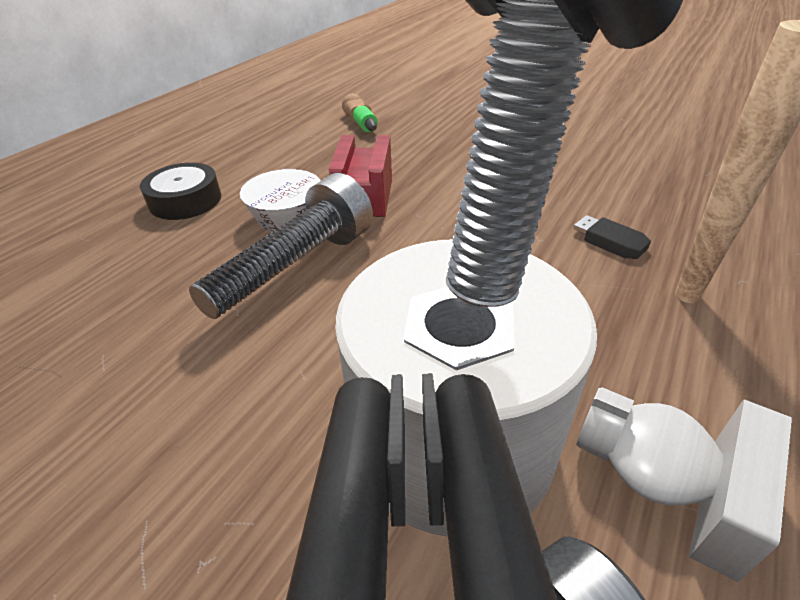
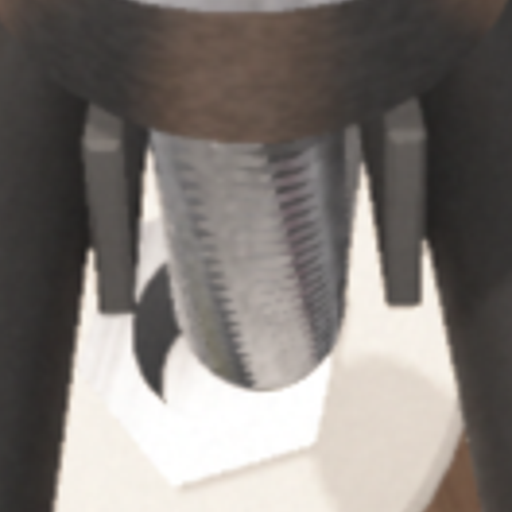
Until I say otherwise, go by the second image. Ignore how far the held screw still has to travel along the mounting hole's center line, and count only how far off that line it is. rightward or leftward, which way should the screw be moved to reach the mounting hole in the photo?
leftward
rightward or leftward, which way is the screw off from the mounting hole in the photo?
rightward
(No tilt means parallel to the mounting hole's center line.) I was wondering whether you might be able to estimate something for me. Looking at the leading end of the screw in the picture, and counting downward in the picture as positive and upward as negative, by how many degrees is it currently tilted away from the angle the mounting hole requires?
+10°
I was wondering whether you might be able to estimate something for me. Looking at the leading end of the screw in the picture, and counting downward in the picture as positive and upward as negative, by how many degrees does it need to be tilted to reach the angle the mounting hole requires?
-10°
